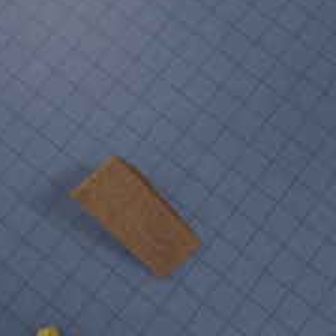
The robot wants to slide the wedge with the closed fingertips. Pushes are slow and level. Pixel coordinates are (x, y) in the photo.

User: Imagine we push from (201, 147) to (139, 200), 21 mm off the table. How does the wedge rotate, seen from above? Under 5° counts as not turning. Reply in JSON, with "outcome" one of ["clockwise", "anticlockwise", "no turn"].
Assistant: {"outcome": "no turn"}
